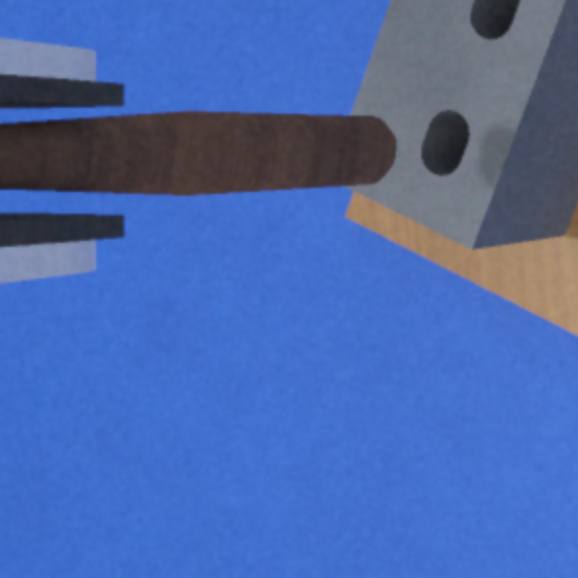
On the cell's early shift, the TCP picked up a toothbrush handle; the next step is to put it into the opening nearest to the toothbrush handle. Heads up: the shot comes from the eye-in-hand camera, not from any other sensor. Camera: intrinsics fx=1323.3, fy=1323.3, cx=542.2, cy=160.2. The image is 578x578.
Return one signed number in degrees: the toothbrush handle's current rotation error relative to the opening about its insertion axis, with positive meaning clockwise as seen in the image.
-15

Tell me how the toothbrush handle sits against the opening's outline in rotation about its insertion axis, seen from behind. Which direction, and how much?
Counterclockwise, 15 degrees

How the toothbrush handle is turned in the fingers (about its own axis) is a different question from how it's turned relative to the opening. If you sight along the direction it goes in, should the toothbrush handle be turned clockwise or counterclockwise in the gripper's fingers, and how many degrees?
Counterclockwise, 8 degrees

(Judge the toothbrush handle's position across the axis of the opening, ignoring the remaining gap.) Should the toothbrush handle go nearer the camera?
No

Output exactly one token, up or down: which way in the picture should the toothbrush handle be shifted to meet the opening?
up

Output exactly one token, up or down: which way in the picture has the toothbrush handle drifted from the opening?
down

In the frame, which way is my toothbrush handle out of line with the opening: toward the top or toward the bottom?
bottom
